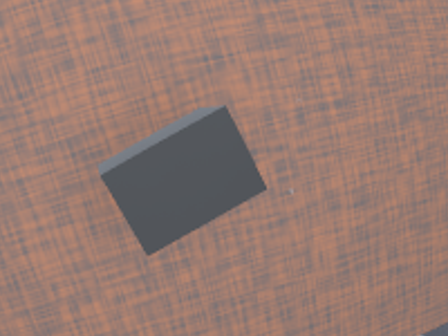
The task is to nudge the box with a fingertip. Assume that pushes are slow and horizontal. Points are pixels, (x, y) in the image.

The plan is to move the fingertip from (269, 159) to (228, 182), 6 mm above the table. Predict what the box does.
It slides, and turns clockwise by about 15° (seen from above).

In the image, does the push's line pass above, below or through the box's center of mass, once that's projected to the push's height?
Below it

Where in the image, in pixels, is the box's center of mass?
(176, 175)

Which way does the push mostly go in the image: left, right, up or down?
left
